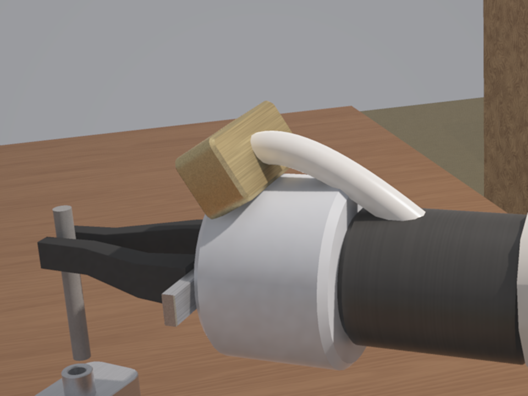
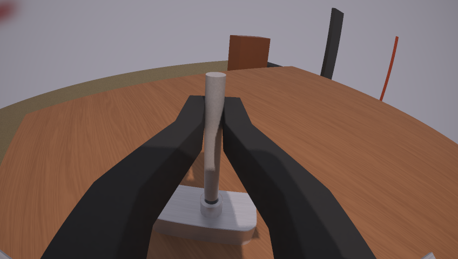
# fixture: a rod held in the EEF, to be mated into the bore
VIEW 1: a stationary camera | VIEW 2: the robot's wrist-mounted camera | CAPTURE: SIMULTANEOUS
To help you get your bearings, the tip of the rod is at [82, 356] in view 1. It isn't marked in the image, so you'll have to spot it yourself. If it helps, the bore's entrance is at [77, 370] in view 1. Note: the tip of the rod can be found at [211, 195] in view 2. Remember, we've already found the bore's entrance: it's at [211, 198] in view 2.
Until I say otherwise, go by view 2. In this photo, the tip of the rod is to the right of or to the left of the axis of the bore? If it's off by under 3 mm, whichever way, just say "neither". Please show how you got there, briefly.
Bottom at [211, 195], bore at [211, 198]
Gap along the axis ≈ 8.0 mm
Pushed straight in, it lands at [211, 203]
Its miss has a component of 0.2 px to the left
Scale that way ≈ 1.47 px/mm
Offset = 0.2 / 1.47 = 0.1 mm
So: neither
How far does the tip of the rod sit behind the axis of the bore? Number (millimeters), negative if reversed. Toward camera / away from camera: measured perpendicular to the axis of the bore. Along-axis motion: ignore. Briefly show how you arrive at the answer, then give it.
View 2: bottom at [211, 195], bore at [211, 198]
View 1: bottom at [82, 356], bore at [77, 370]
Let g be the gap along the axis, d the offset away from view 2's camera, and s the offset to the right in view 2
s ≈ -0.2 mm
In view 2 it looks 1.8 mm out along the axis: 0.63 g + 0.77 d = 1.8
In view 1 it looks 6.1 mm out along the axis: 0.9 g + 0.26 d + 0.35 s = 6.1
Solving: g = 8.1 mm, d = -4.3 mm
So: -4.3
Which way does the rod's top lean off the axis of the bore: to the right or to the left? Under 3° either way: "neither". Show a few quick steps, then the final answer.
Bottom at [211, 195]
50 mm back along its center line: [213, 128]
If it were straight, that would be at [213, 128]
The difference has a component of 0.0 px to the left
At about 2.04 px/mm, that's 0.0 / 2.04 = 0.0 mm
Its top leans asin(0.0 / 50) = 0° that way
So: neither
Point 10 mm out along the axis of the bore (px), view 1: [74, 352]
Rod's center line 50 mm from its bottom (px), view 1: [69, 262]
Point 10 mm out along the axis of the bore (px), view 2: [211, 189]
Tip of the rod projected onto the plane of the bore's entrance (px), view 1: [84, 371]
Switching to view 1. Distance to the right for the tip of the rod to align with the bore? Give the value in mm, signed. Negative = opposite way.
-3.3
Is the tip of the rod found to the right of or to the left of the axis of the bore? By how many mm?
Right, 3.3 mm
